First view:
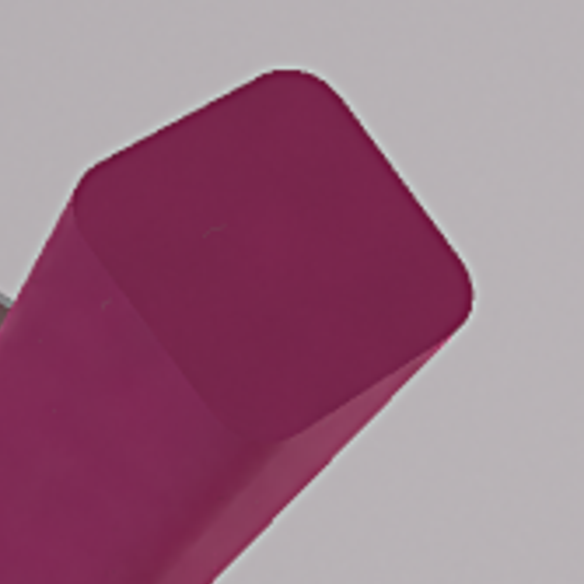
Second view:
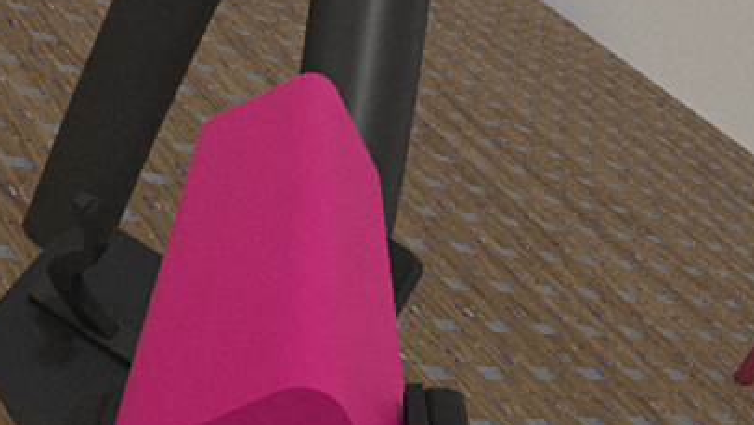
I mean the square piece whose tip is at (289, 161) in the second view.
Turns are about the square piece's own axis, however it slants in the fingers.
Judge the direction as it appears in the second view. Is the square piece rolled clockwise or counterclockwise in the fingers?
Counterclockwise

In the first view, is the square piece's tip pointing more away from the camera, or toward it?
Toward

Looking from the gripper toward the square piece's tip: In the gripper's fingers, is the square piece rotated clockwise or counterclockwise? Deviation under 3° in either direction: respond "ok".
Counterclockwise
